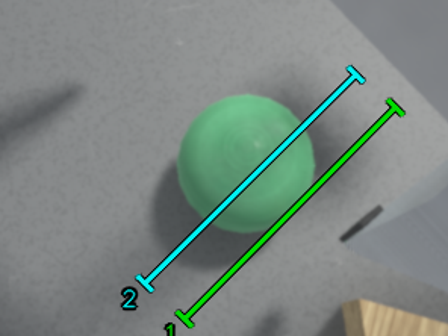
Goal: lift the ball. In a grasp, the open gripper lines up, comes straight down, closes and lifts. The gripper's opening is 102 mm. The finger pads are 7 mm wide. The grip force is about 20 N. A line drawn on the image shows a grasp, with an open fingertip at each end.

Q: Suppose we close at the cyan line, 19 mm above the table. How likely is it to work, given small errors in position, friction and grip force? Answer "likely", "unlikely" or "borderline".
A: likely
